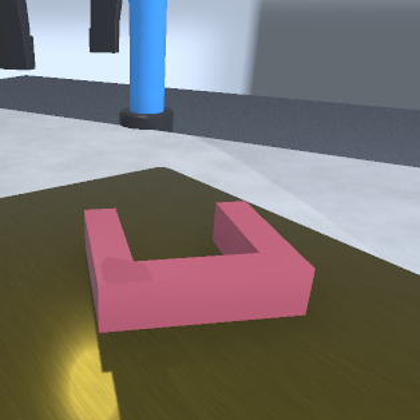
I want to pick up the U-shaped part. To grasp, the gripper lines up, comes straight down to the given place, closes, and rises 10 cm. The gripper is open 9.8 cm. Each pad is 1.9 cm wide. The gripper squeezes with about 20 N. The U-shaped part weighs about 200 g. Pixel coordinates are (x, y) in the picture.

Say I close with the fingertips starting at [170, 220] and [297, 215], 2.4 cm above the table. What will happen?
It's held firmly, and lifts cleanly.
